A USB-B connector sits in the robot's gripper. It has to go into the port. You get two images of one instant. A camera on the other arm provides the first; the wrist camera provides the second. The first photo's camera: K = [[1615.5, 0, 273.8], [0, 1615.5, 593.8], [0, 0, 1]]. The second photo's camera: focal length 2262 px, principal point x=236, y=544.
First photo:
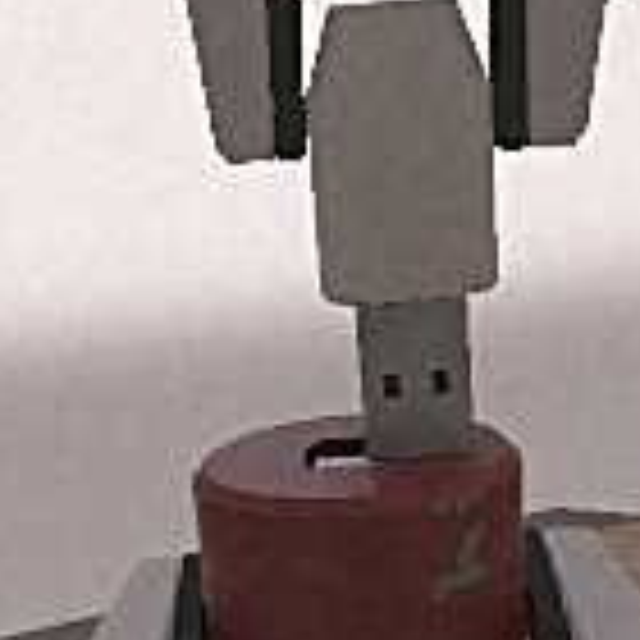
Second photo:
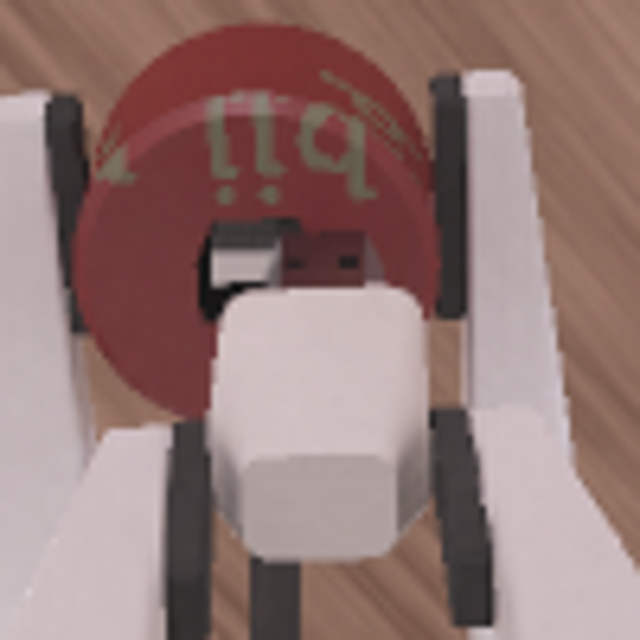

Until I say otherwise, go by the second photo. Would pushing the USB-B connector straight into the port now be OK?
No. Shift the USB-B connector 0.0047 m left. Then slide it straight in.
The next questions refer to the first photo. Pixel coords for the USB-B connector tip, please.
x=418, y=446
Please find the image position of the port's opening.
x=357, y=450
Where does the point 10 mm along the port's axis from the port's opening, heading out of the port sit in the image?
x=348, y=321
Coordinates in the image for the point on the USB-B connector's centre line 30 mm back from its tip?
x=392, y=30
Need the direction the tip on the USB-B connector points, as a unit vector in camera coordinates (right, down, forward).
[0.09, 0.93, 0.35]
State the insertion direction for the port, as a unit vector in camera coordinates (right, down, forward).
[0.08, 0.93, 0.35]
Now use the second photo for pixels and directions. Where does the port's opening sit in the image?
x=257, y=271
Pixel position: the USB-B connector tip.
x=326, y=280
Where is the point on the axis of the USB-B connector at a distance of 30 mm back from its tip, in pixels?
x=319, y=491
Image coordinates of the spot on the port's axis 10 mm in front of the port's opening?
x=252, y=332
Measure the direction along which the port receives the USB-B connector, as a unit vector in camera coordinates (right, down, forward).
[0.04, -0.50, 0.87]
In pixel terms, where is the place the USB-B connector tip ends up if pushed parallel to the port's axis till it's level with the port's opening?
x=326, y=279
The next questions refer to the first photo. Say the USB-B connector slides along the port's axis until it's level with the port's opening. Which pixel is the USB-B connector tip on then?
x=418, y=448
